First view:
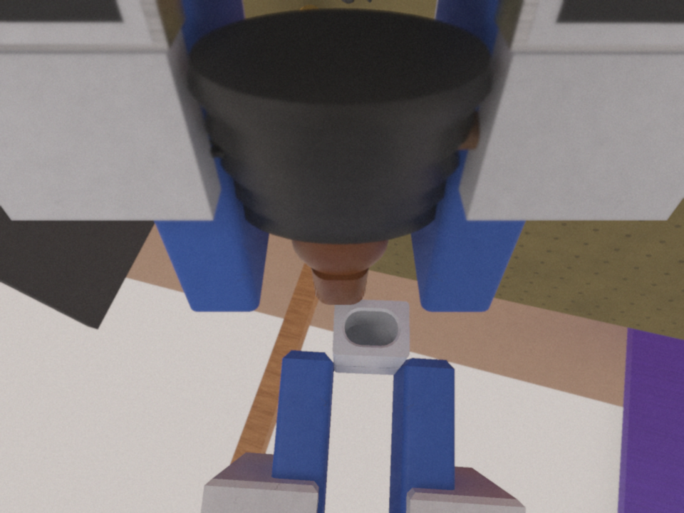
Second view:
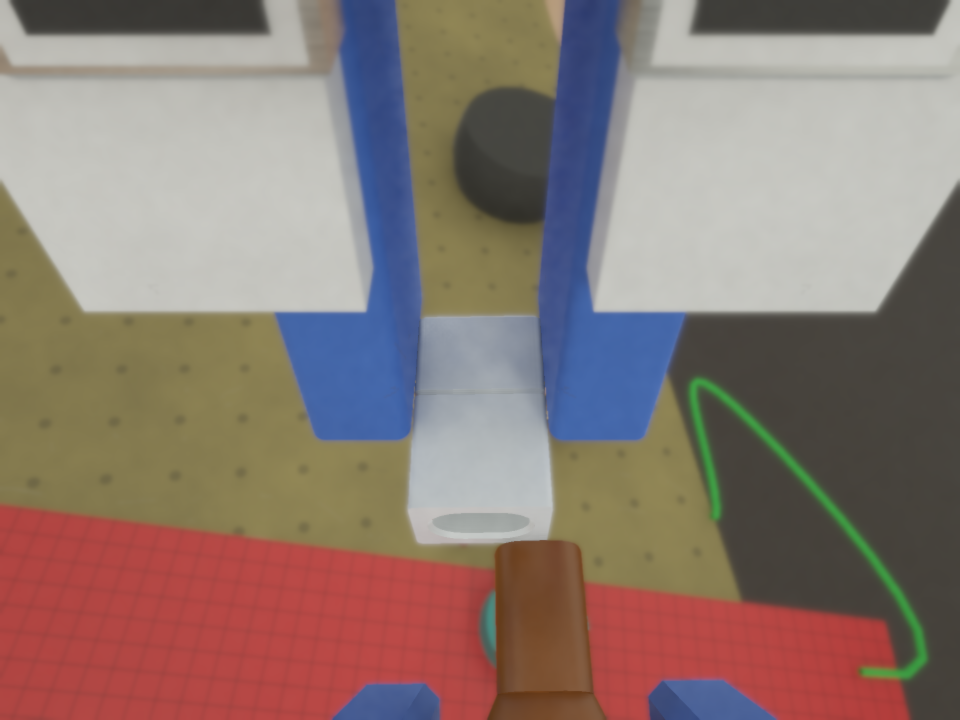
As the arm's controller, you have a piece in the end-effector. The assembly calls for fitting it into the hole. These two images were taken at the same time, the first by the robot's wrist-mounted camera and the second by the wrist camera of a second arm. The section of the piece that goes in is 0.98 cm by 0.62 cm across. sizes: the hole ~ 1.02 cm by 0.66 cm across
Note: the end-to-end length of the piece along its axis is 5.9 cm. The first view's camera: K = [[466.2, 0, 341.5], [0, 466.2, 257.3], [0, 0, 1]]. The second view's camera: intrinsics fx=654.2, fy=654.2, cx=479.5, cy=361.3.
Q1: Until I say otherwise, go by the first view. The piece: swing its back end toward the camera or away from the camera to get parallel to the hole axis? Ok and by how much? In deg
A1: 0°
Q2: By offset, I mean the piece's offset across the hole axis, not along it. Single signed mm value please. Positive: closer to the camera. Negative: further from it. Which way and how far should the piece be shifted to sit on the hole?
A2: 6.5
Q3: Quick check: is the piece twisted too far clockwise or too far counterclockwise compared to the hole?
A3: counterclockwise
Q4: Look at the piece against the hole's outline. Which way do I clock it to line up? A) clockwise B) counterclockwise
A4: A
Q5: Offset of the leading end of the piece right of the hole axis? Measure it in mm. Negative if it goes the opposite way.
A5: -6.8
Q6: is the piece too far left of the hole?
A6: yes
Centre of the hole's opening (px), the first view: (371, 327)
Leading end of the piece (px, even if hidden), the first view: (340, 290)
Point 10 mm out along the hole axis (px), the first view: (375, 313)
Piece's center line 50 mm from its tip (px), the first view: (340, 127)
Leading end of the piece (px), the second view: (537, 548)
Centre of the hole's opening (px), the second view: (481, 526)
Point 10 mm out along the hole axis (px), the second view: (481, 627)
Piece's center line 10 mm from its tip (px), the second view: (542, 643)
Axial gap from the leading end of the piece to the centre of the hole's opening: 0.2 mm
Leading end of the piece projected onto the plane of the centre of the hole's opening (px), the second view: (537, 547)
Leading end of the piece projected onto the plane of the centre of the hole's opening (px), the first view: (340, 290)
